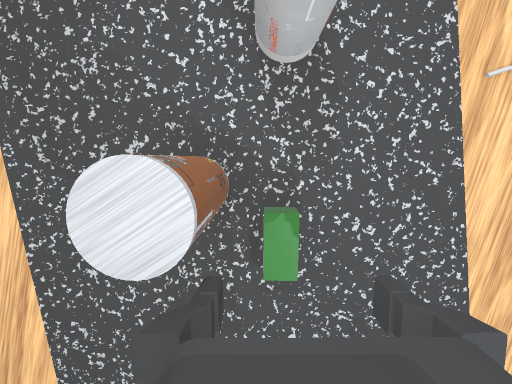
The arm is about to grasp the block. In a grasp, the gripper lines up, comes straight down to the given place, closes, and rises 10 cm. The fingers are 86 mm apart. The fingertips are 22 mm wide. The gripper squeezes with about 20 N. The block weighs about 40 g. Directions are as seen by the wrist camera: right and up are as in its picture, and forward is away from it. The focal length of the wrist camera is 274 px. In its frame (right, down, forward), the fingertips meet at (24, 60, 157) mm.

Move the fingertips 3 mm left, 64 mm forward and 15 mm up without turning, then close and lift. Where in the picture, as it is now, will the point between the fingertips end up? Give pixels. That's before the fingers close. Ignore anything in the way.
(281, 246)

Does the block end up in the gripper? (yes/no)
no
